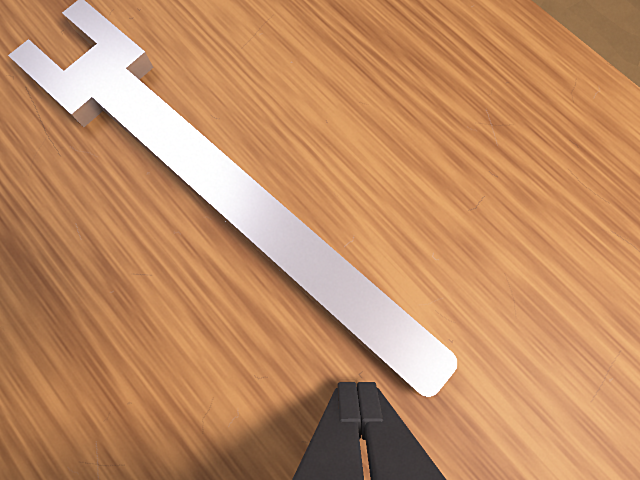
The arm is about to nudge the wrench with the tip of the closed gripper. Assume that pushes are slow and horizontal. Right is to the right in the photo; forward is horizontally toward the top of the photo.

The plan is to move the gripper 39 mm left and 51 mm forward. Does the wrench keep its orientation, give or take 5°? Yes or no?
Yes
